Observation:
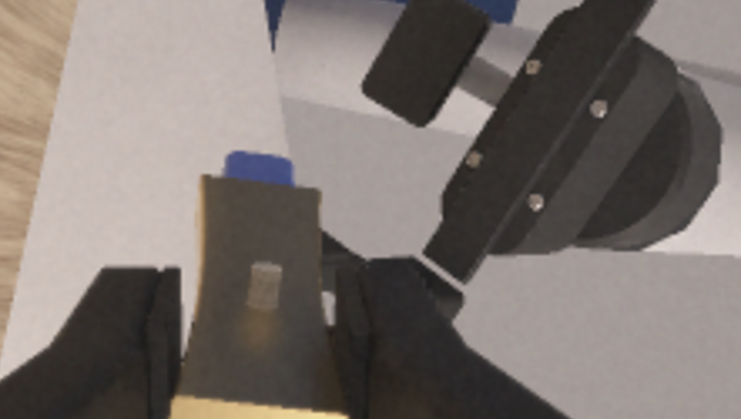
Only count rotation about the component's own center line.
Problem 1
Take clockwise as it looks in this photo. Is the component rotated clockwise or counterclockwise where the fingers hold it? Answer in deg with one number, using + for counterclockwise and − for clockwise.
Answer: -8
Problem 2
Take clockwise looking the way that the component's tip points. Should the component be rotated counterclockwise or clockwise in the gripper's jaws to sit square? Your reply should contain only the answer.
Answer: Counterclockwise
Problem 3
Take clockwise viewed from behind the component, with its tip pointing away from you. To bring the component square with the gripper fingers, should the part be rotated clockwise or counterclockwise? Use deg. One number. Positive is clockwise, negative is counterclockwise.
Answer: -8
